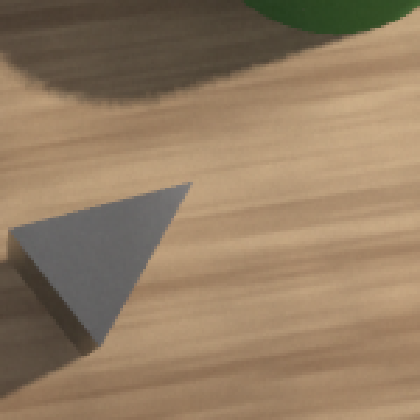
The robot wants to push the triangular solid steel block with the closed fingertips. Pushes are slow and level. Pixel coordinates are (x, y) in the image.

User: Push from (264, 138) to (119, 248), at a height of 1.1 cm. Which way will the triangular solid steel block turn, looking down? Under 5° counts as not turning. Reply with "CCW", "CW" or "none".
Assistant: none

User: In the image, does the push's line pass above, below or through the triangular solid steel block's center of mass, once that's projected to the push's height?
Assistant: Through it

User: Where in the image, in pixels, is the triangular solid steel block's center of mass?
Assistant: (91, 265)

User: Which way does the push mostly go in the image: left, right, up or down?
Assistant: left
